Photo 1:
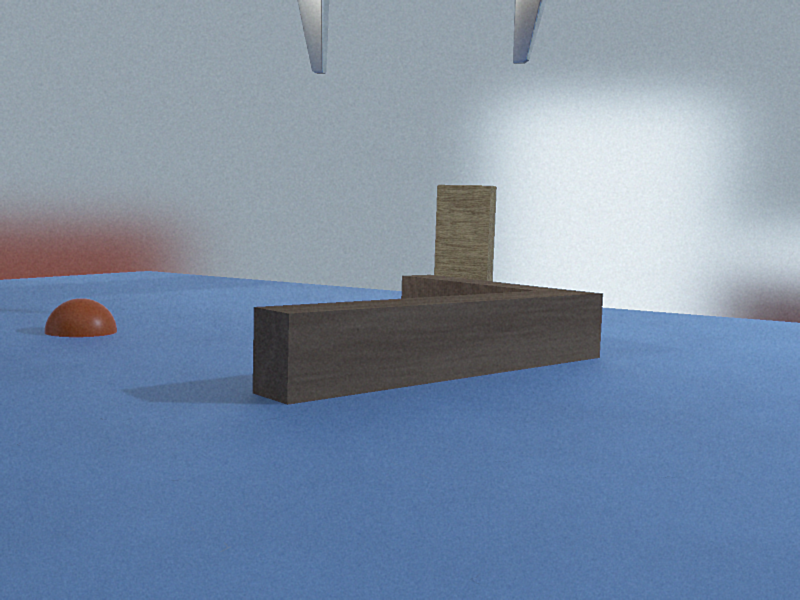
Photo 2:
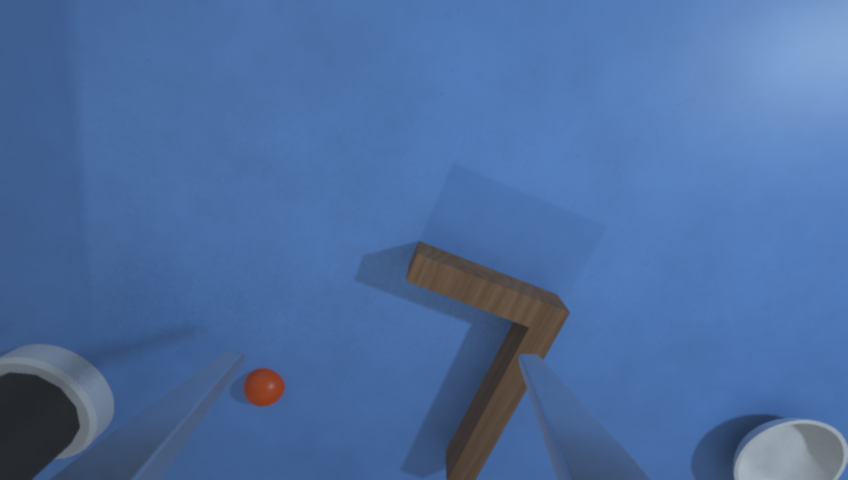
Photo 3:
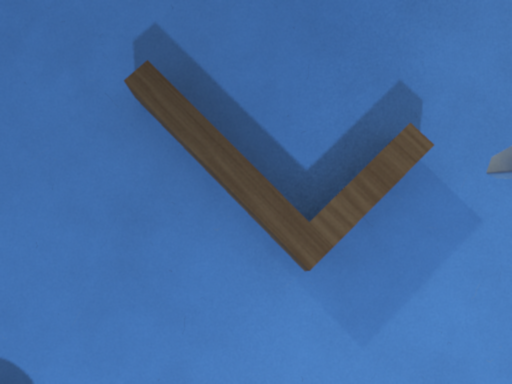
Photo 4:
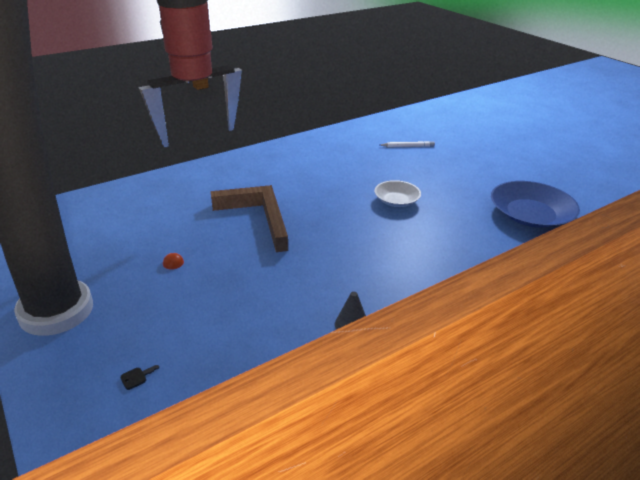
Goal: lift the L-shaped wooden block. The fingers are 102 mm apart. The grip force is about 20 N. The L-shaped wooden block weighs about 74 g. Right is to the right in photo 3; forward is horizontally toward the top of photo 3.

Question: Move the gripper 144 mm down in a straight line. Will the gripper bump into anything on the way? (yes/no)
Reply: yes
